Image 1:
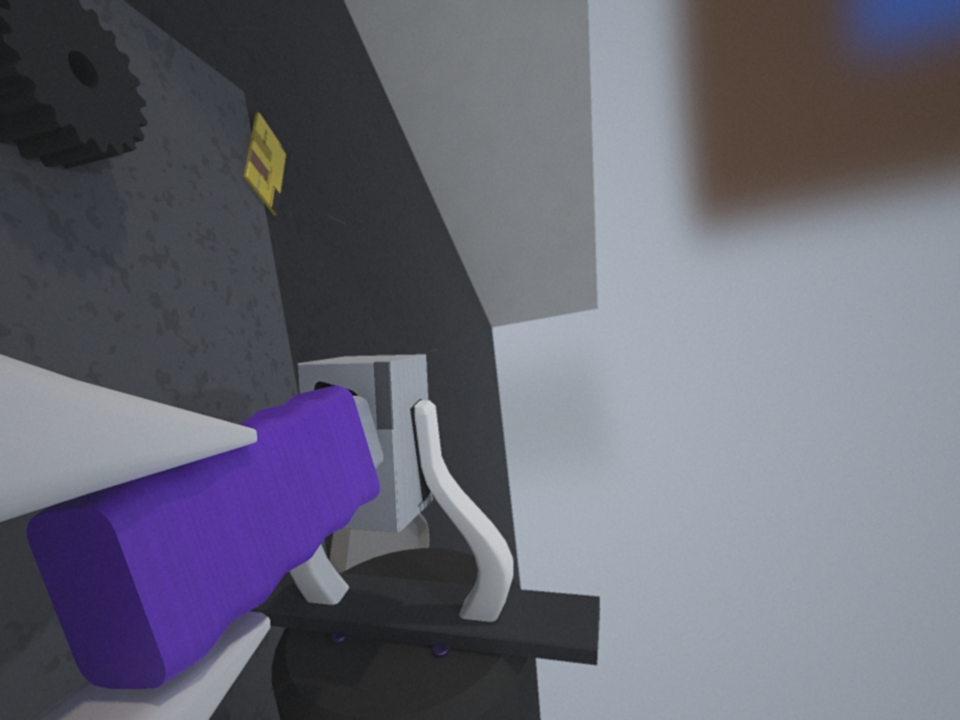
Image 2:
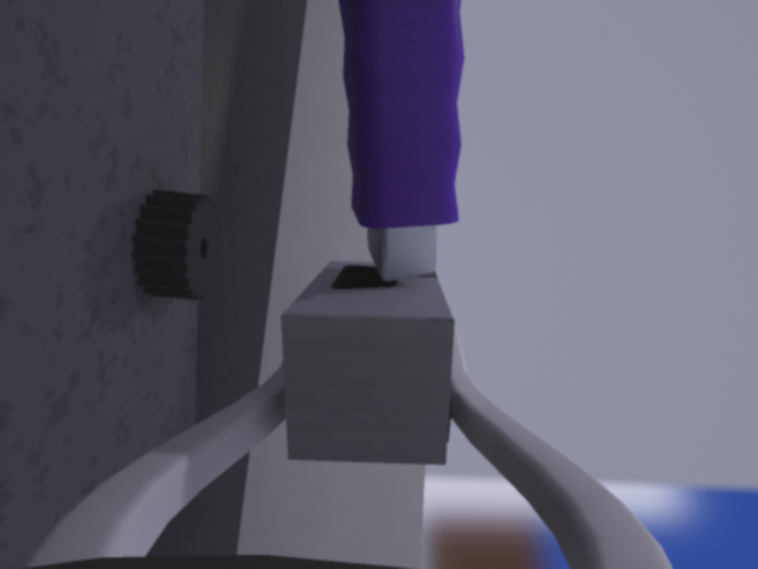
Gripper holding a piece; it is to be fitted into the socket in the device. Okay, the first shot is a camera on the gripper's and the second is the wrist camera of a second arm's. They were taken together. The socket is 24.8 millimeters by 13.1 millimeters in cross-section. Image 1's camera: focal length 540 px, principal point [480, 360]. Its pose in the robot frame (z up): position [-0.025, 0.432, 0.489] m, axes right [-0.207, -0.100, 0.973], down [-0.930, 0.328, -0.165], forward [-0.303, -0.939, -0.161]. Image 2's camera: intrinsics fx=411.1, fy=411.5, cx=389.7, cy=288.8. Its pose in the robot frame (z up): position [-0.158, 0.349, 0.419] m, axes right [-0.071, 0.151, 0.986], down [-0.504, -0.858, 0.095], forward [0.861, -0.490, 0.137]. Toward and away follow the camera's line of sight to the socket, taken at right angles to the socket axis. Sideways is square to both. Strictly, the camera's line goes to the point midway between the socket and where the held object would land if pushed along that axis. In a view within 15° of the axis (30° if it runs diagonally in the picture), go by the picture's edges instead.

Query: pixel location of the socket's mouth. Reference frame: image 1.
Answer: [338, 427]
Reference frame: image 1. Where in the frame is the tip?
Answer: [356, 432]
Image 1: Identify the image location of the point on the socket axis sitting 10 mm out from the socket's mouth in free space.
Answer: [317, 435]
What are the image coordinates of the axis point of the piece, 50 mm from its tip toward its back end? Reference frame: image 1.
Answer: [209, 527]
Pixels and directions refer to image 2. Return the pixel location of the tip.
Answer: [400, 262]
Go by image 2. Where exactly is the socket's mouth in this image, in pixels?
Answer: [367, 275]
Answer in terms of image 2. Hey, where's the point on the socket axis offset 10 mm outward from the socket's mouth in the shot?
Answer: [367, 230]
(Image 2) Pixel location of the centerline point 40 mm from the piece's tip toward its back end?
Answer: [396, 52]
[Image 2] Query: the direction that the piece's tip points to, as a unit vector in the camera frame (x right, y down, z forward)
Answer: [0.03, 0.93, 0.36]
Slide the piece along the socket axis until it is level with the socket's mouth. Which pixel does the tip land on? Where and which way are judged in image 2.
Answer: [400, 277]
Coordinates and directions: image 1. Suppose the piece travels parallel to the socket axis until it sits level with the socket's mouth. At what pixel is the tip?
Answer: [363, 429]
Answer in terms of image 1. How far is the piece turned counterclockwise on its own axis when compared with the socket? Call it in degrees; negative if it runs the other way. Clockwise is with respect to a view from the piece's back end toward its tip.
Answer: 11
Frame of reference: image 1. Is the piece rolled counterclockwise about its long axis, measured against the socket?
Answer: yes
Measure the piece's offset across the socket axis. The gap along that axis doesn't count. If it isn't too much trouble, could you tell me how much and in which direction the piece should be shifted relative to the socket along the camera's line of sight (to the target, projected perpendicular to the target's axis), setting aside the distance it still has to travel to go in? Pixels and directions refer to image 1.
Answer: 6.5 mm away from the camera
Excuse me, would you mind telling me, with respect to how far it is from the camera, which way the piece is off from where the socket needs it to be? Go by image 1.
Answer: Too near the camera
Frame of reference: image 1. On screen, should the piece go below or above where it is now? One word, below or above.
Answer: above
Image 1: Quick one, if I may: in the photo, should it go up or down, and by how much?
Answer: Up, 3.2 mm
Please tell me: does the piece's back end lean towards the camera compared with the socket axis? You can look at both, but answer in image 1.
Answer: no
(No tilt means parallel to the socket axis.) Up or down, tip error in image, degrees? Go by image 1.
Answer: Up 6°
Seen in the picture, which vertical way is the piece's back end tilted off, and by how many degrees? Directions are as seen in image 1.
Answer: Down, 6°
